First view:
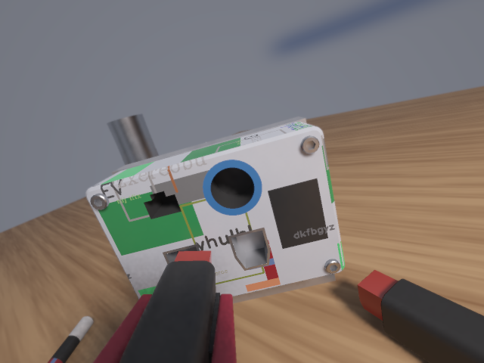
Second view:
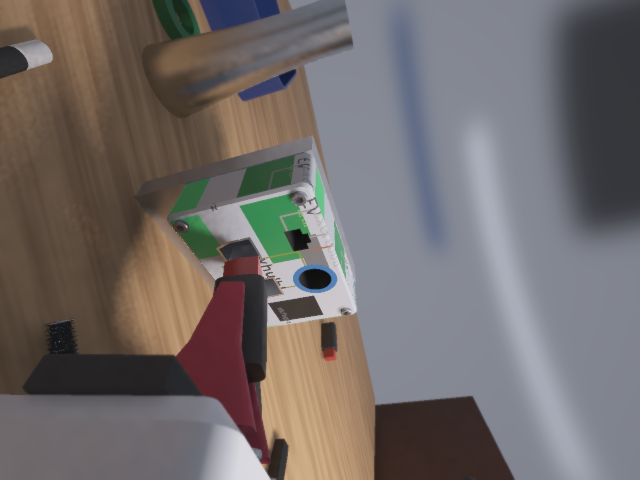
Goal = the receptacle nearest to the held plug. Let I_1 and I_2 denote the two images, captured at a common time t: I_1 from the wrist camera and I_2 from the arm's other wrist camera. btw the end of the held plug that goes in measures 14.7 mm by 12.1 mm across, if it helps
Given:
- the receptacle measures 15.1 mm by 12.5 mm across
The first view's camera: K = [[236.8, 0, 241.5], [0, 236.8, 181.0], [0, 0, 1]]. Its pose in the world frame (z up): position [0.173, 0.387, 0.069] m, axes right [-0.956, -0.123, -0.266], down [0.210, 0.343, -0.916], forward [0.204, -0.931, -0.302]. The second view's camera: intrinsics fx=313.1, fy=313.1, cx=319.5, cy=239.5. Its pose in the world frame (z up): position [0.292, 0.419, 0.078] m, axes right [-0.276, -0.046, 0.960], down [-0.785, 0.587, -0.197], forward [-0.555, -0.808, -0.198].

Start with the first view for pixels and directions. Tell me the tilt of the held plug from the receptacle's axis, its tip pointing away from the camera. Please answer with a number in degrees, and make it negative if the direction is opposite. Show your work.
If it were straight, the held plug would be seen about 39° from end-on
It's seen about 32° from end-on
Its back end leans 39 - 32 = 7° nearer to the camera, so its tip points further from the camera
So: 7
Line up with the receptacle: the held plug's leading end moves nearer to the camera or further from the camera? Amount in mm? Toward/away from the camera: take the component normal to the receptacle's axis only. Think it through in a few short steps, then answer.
The first view: tip at (195, 268), receptacle at (187, 265)
The second view: tip at (243, 266), receptacle at (239, 252)
Let g be the gap along the axis, d the offset away from the first view's camera, and s the offset to the right in the first view
s ≈ 3.6 mm
In the first view it looks 0.0 mm out along the axis: 0.63 g + 0.77 d - 0.02 s = 0.0
In the second view it looks 3.5 mm across the axis (right is positive): -1.0 d + 0.06 s = 3.5
Solving: g = 4.1 mm, d = -3.3 mm
So: Further, 3.3 mm
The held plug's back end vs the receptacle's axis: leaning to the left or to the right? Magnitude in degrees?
0 degrees
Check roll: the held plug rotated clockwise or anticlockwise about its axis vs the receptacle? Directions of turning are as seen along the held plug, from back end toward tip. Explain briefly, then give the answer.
Across its tip, its midline runs from (179, 268) to (211, 267)
Matched to the receptacle, that would run from (180, 272) to (211, 264)
So it's rolled about 15° clockwise
So: Clockwise
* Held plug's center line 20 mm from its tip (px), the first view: (186, 305)
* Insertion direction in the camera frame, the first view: [-0.01, -0.31, 0.95]
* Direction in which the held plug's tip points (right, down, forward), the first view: [-0.04, -0.20, 0.98]
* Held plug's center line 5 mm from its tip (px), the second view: (243, 275)
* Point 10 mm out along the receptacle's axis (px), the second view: (234, 269)
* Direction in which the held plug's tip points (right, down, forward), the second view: [-0.11, -0.71, 0.70]
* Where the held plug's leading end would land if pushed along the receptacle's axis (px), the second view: (245, 259)
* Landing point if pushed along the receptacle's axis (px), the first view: (197, 261)
